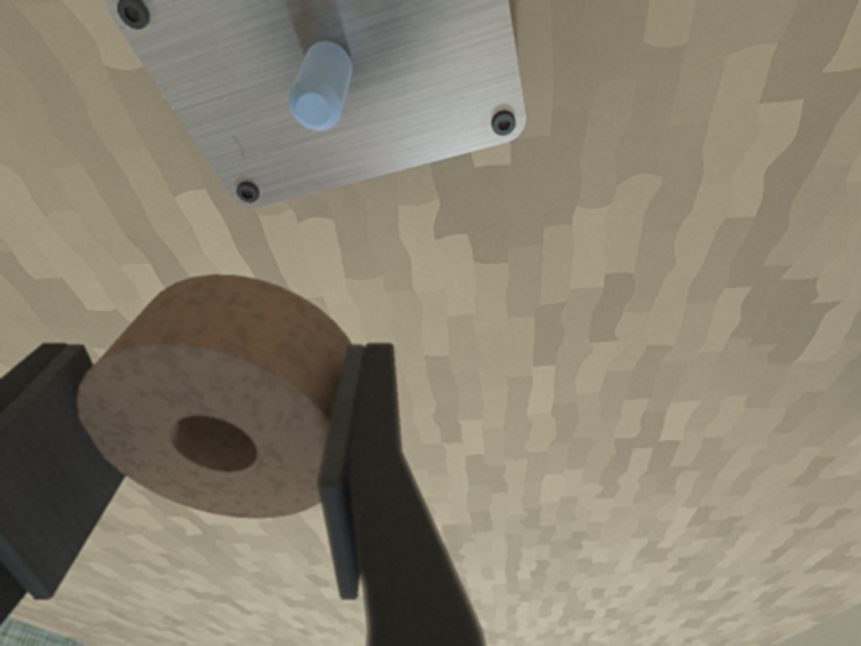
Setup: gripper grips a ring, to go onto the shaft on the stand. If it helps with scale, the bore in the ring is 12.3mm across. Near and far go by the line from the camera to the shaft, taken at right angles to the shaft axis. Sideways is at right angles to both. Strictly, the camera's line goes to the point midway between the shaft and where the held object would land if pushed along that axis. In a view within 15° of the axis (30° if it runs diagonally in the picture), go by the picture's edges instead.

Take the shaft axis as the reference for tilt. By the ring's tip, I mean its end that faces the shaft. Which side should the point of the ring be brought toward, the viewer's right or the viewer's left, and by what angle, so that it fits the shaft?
The viewer's left, 8°
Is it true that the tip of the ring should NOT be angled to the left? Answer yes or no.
no
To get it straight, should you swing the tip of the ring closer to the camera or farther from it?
closer
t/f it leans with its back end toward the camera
true
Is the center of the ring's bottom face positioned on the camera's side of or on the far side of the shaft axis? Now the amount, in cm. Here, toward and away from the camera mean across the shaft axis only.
Far side, 2.39 cm
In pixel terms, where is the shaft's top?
(313, 109)
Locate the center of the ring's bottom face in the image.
(253, 367)
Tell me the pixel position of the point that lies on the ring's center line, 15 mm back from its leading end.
(216, 439)
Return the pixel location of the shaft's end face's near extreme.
(318, 94)
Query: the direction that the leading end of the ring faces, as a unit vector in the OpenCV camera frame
[0.08, -0.61, 0.79]
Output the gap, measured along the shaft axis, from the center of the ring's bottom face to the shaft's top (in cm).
4.35 cm
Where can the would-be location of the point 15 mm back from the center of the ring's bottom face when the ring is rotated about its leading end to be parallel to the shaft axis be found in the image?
(229, 450)
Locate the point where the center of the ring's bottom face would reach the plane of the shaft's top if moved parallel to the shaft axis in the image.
(299, 212)
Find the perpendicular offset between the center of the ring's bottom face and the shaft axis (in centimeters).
2.41 cm
